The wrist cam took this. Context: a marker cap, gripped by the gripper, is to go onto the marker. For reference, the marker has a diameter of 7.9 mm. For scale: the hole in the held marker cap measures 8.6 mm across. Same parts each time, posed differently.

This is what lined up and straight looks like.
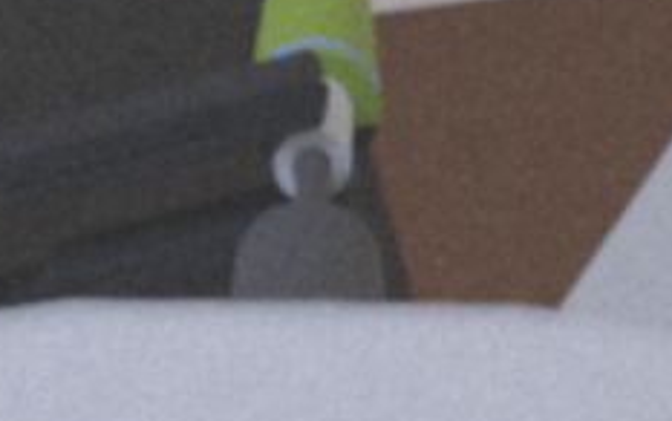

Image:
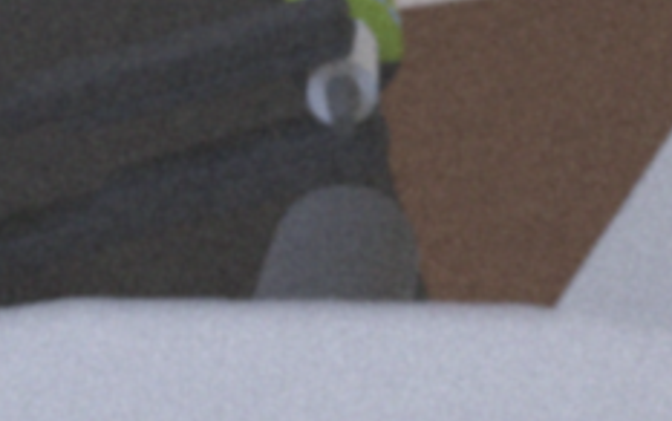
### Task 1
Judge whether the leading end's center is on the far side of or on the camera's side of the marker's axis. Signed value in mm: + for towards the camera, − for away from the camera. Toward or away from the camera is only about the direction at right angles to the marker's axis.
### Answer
-1.4

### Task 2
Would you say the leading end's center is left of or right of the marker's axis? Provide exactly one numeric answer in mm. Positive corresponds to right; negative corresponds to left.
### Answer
+0.1

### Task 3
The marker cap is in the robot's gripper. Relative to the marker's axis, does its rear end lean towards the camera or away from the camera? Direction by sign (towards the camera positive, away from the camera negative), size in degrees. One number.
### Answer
-4

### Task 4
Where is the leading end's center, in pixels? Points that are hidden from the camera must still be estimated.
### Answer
(347, 250)

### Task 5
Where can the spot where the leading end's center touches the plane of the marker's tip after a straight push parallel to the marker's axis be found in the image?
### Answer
(344, 139)

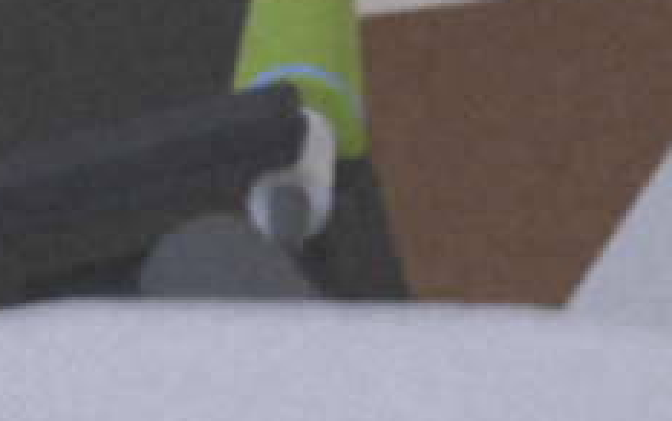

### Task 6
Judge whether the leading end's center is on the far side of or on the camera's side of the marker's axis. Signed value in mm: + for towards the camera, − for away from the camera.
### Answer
-1.1

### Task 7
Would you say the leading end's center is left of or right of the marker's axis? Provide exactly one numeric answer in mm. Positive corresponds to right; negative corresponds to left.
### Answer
-5.7

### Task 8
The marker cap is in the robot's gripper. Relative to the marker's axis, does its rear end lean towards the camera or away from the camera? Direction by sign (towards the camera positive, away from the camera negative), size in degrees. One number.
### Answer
+5

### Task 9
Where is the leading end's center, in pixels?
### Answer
(211, 283)

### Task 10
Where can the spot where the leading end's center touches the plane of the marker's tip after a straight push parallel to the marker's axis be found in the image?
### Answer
(215, 258)

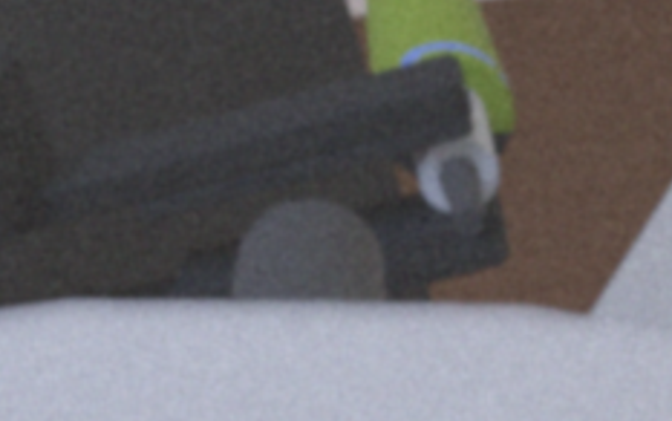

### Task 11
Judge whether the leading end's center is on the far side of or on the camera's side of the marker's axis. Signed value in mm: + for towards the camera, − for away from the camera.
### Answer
0.0

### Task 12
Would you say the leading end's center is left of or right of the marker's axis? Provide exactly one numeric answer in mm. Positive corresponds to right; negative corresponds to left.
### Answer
-13.3

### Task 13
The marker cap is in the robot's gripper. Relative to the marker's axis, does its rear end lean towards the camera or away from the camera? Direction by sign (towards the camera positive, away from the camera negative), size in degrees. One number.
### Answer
0

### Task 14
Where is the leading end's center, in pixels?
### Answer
(309, 265)

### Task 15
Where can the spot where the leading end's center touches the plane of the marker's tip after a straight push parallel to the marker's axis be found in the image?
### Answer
(310, 238)

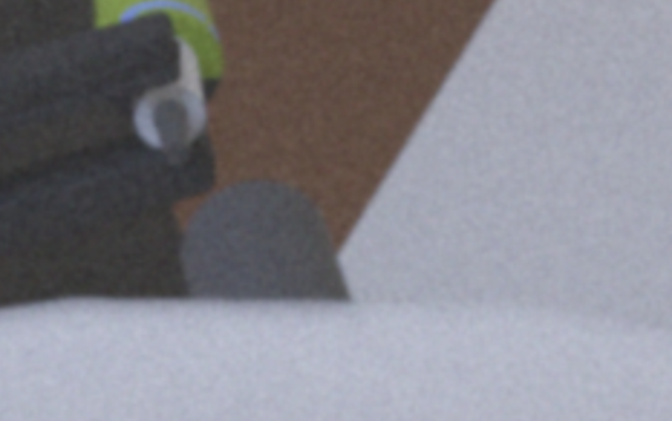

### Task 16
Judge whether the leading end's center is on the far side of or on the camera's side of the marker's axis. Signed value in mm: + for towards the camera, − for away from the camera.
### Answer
+2.8

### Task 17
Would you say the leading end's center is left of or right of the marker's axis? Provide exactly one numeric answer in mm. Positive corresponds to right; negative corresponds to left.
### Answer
+4.9

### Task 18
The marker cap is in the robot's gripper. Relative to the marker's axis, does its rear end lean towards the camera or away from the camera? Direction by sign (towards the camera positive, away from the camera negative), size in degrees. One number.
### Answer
-5

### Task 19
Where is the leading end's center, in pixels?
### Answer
(254, 243)

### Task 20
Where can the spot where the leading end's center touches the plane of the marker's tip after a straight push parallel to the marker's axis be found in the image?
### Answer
(220, 115)

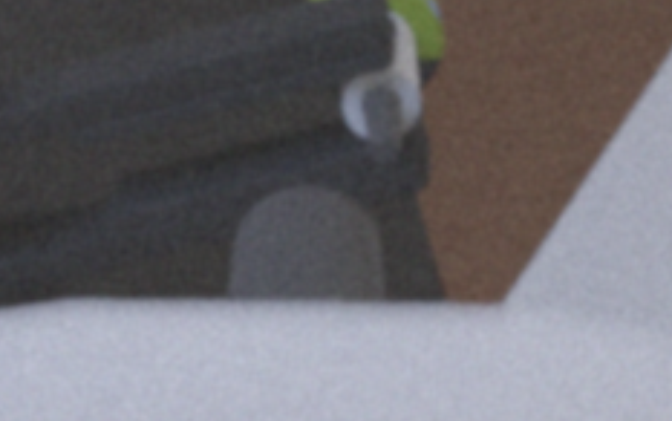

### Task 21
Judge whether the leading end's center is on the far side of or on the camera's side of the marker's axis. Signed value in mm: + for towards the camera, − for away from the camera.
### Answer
-3.2

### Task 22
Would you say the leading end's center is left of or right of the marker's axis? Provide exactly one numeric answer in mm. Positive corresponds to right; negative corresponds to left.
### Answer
-6.8

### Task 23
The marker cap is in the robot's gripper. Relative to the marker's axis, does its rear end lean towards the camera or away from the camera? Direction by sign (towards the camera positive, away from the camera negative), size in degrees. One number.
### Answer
0

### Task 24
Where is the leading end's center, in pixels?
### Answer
(307, 250)

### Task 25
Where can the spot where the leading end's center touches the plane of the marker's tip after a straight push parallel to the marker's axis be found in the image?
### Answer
(308, 189)

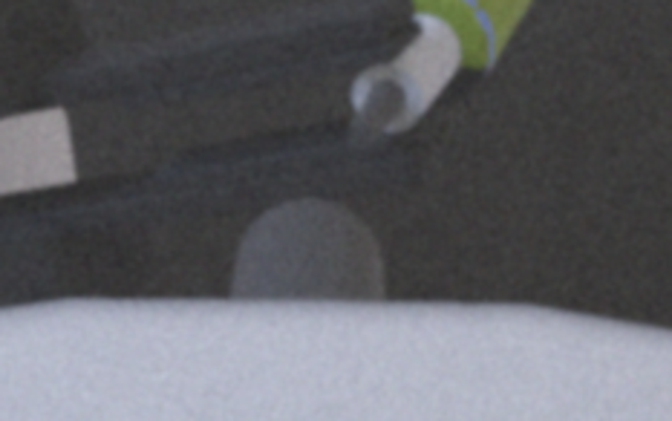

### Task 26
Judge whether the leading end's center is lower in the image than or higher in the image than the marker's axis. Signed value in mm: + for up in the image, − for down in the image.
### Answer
-3.5

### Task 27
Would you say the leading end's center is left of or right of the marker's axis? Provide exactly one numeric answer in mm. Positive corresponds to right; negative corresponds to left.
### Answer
+1.3

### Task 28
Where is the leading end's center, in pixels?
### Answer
(308, 266)

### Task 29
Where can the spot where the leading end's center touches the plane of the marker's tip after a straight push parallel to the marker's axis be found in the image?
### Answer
(373, 173)
